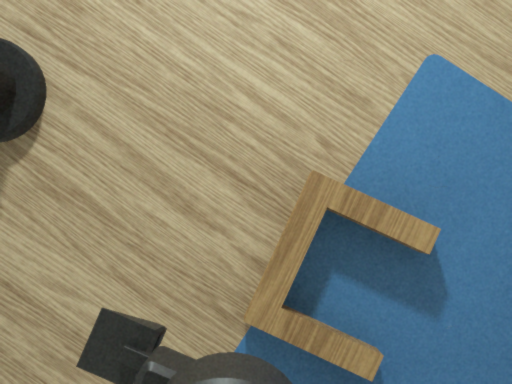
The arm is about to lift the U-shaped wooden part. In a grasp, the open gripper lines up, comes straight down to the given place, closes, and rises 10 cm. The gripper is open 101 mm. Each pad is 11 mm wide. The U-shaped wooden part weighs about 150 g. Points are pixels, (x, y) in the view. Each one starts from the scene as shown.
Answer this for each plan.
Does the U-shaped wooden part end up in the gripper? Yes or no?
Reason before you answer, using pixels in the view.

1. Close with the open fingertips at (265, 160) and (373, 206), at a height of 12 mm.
Way in: a finger hits the U-shaped wooden part at (375, 211).
Answer: No

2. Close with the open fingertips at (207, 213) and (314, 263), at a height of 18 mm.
Way in: clear.
The fingers overlap it by 16 mm from their tips.
Width at the pads: 22 mm
Once gripped, the pads press on it head-on.
Weight: about 150 g
Center of mass: (325, 266), 34 mm horizontally from the middle of where it's gripped
The pads can hold that.
Answer: Yes

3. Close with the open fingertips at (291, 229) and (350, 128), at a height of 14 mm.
Way in: a finger hits the U-shaped wooden part at (287, 226).
Answer: No
